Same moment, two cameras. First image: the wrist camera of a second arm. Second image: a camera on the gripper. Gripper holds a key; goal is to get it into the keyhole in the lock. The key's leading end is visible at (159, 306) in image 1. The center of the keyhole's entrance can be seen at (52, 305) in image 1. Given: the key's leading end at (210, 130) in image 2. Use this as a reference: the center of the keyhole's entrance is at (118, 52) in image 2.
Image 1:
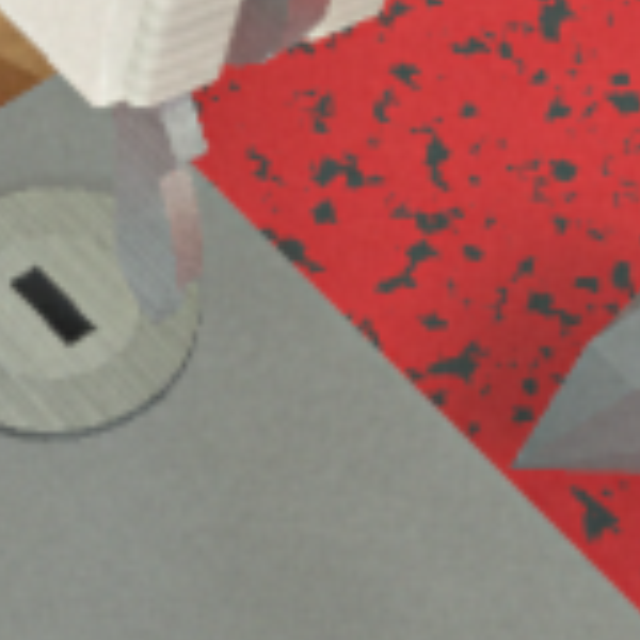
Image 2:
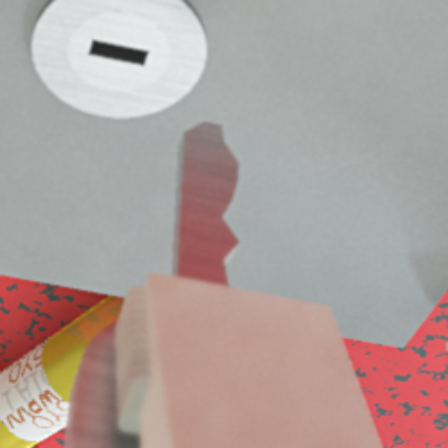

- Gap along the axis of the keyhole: 12.8 mm
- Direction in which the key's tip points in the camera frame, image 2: [0.11, -0.73, 0.67]
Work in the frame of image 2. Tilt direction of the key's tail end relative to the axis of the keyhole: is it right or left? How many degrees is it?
Left, 1 deg
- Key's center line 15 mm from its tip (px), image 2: (208, 214)
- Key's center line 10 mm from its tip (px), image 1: (160, 218)
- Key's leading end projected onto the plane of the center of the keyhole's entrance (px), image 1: (160, 399)
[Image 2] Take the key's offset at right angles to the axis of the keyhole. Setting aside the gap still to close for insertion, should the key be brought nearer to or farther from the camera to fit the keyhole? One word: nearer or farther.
nearer
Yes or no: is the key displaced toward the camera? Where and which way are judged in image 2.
No
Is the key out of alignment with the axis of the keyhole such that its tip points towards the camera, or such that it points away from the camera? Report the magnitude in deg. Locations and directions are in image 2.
Away, 3 deg
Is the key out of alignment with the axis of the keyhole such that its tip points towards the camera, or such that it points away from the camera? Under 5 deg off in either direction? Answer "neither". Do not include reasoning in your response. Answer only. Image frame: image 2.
neither
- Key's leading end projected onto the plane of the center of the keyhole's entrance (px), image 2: (209, 63)
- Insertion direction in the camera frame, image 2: [0.08, -0.77, 0.64]
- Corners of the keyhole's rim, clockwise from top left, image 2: (91, 38), (150, 50), (144, 66), (87, 54)
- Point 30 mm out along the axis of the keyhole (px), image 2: (107, 222)
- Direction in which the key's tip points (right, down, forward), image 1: [-0.04, 0.56, 0.83]
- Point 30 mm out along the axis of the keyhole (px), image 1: (33, 59)
